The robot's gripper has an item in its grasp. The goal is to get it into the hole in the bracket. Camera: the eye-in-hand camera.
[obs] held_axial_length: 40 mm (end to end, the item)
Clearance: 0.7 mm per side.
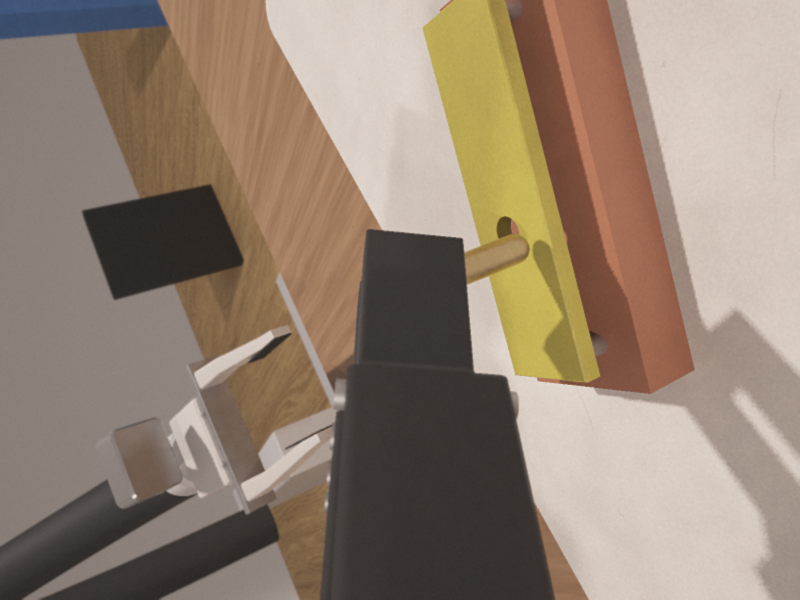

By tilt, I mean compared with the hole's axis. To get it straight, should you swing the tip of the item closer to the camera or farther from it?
farther

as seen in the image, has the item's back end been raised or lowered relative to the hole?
it's been lowered.

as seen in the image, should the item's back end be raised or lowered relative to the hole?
it should be raised.

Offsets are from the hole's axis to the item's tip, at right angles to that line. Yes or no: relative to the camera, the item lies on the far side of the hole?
No

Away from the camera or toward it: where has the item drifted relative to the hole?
Toward it

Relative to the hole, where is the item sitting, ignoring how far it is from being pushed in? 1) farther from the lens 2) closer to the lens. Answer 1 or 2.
2

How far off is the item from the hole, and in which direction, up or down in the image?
4.0 mm down
